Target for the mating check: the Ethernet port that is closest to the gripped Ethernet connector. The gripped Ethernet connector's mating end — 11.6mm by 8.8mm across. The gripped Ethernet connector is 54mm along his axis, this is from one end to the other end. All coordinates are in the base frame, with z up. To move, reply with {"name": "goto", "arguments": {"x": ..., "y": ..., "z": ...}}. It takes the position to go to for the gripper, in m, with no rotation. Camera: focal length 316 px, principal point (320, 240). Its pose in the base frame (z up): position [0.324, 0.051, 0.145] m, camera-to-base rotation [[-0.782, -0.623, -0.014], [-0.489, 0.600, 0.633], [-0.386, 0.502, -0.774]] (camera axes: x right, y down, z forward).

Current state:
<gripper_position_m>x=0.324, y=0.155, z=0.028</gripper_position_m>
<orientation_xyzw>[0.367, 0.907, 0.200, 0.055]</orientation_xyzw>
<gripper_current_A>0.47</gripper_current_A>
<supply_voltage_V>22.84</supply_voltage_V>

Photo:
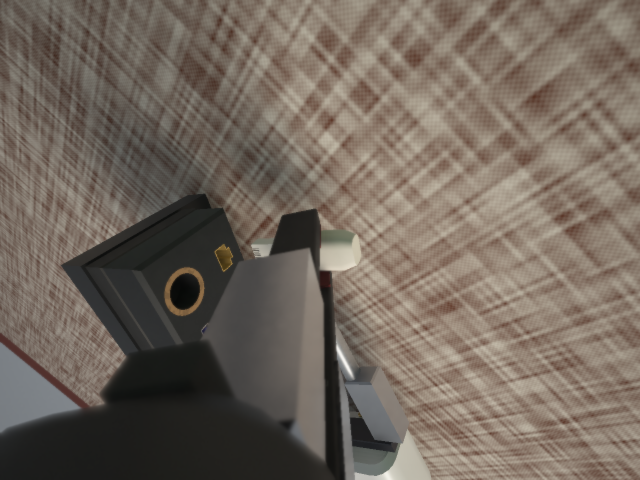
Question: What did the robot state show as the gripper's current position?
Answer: x=0.324, y=0.155, z=0.028
